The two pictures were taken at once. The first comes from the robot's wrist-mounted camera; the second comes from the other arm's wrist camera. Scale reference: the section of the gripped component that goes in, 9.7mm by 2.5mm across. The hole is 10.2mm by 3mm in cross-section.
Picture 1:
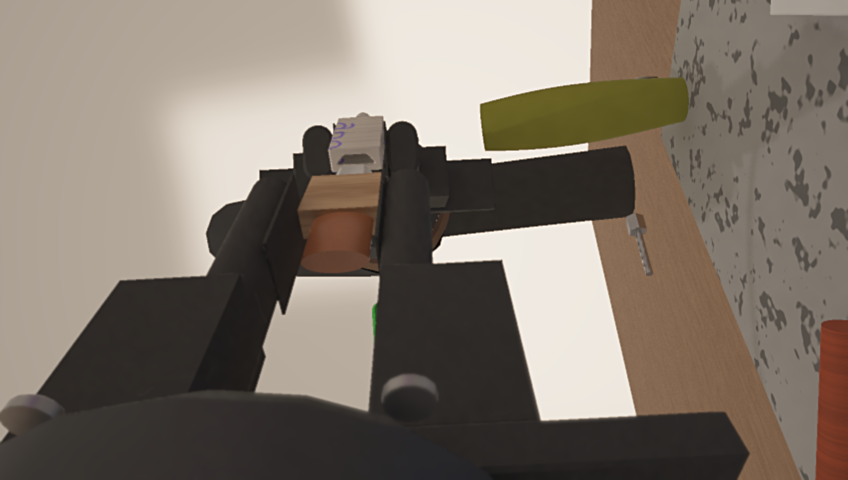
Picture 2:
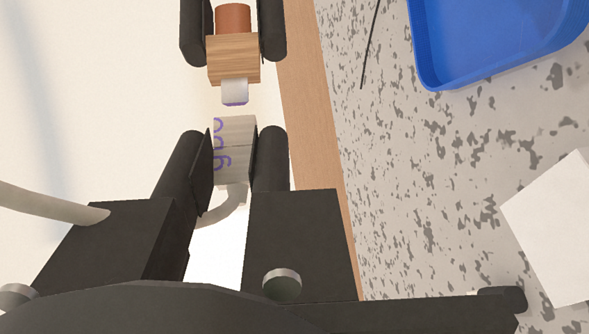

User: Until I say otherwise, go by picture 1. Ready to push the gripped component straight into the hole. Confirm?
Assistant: Yes. It's lined up and straight, so slide it straight in.
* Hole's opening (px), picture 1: (355, 159)
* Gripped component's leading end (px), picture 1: (353, 169)
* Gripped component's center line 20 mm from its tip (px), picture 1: (346, 206)
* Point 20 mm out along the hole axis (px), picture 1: (348, 194)
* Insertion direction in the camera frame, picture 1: [-0.02, -0.56, 0.83]
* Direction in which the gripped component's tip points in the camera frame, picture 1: [-0.02, -0.56, 0.83]
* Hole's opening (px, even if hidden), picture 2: (235, 119)
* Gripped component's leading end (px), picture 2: (235, 104)
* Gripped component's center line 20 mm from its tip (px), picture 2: (234, 56)
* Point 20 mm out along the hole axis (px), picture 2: (234, 70)
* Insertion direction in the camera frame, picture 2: [0.08, 0.94, -0.32]
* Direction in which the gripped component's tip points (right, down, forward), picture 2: [0.08, 0.94, -0.32]
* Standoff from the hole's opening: 6.2 mm
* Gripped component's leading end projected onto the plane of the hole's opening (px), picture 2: (236, 120)
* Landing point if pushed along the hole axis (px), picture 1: (355, 159)
